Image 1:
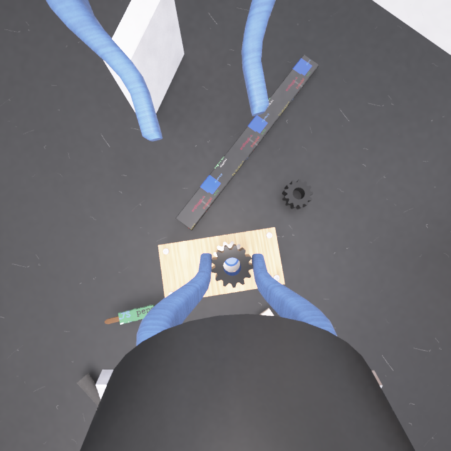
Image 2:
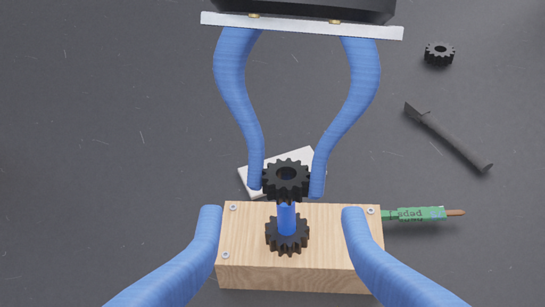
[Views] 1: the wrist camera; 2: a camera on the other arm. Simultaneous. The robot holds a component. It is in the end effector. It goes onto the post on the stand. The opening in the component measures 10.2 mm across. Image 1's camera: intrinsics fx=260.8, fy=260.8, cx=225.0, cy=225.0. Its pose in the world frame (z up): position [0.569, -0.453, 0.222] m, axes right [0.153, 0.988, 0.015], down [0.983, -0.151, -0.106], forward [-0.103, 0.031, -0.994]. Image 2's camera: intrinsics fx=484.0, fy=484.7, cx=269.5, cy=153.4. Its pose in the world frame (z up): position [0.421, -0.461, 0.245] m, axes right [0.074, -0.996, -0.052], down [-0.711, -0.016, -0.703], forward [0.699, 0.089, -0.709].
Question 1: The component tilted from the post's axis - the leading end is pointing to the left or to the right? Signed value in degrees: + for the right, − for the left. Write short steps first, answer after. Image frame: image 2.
Leading end at (286, 188)
10 mm back along its center line: (286, 173)
If it were straight, that would be at (285, 175)
The difference has a component of 0.5 px to the right
At about 2.09 px/mm, that's 0.5 / 2.09 = 0.2 mm
Its rear end leans asin(0.2 / 10) = 1° that way, so its leading end points to the left
Final answer: -1

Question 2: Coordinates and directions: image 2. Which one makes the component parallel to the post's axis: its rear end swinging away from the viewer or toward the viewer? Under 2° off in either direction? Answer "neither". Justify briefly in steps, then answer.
If it were straight, the component would be seen about 41° from end-on
It's seen about 48° from end-on
Its rear end leans 48 - 41 = 7° away from the viewer, so its leading end points toward the viewer
Final answer: toward
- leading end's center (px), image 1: (231, 263)
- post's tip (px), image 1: (231, 258)
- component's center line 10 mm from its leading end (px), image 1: (232, 266)
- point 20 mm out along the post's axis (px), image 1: (232, 259)
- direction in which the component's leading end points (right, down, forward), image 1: [-0.02, -0.02, 1.00]
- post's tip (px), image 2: (285, 197)
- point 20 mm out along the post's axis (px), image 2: (284, 170)
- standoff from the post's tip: 3.3 mm
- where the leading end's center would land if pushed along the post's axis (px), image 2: (286, 193)
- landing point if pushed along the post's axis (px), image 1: (231, 263)
